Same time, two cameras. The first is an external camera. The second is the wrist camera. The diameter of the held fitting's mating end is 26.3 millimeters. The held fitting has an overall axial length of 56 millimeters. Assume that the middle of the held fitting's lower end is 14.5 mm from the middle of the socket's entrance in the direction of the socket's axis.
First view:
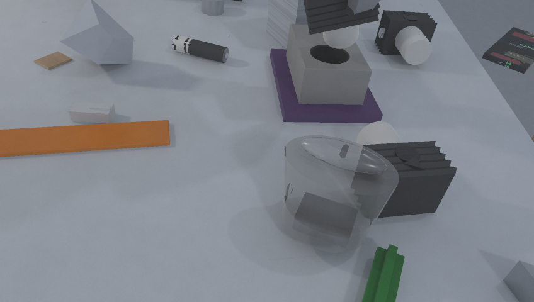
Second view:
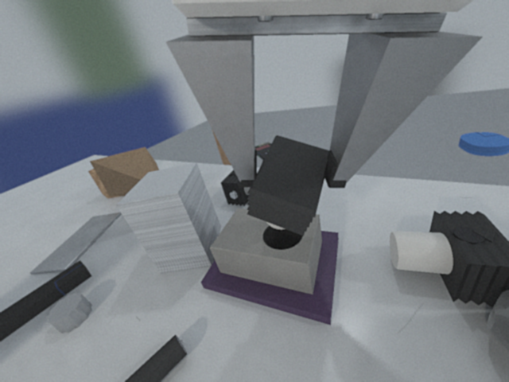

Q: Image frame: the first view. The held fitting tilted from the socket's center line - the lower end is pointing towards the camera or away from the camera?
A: Away
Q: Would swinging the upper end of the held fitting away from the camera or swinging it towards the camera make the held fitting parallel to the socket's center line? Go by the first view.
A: Away
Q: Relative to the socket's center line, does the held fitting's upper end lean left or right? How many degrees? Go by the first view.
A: Left, 10°
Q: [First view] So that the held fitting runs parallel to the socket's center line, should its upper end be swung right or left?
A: Right
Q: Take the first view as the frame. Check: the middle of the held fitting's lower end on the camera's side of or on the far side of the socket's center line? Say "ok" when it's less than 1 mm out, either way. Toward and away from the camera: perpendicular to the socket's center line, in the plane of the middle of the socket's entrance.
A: Far side
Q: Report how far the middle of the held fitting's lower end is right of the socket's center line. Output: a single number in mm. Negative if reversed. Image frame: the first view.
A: 6
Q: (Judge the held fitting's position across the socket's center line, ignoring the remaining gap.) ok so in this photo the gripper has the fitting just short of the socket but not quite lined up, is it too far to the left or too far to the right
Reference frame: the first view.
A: too far to the right
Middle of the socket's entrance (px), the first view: [329, 53]
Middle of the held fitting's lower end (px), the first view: [341, 35]
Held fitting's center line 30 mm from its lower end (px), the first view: [339, 6]
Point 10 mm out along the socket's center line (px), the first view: [332, 41]
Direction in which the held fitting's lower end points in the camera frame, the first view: [0.20, 0.41, 0.89]
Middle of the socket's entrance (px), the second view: [282, 234]
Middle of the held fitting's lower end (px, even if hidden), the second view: [279, 213]
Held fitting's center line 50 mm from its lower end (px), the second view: [291, 174]
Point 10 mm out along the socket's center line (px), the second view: [280, 224]
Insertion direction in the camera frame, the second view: [0.22, 0.86, 0.47]
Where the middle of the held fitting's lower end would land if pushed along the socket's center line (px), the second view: [282, 228]
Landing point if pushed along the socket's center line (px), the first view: [337, 53]
